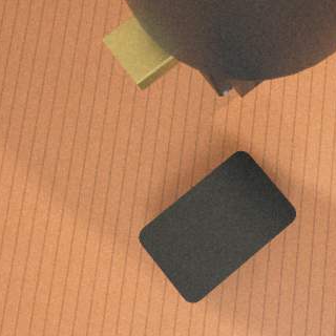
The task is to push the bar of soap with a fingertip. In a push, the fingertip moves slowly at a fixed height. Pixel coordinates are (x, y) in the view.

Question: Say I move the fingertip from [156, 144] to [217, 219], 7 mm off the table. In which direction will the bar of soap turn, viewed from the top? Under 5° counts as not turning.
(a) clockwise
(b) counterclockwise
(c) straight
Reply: c
